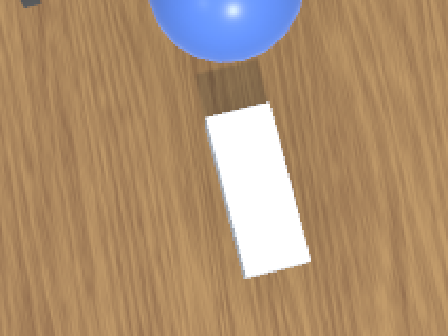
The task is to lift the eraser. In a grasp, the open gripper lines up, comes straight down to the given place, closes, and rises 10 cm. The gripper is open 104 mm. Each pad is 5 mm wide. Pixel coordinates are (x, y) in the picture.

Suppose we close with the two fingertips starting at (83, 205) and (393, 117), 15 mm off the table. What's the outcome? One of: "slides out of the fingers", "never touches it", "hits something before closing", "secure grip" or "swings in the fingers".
never touches it
